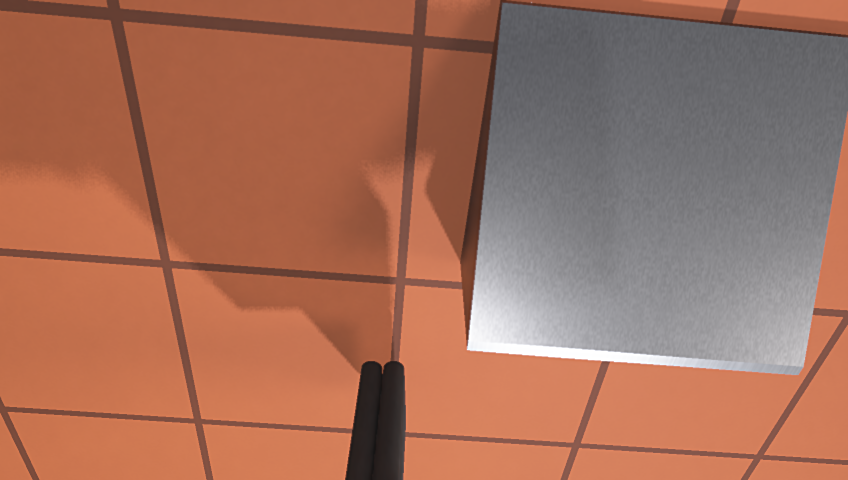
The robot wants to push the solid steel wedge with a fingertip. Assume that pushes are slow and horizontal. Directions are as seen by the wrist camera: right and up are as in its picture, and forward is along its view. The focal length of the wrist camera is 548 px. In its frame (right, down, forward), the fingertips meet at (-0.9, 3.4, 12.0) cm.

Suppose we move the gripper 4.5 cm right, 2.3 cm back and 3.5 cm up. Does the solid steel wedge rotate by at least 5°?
Yes

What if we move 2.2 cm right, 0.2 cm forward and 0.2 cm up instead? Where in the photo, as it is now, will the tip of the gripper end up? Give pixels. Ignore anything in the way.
(482, 383)
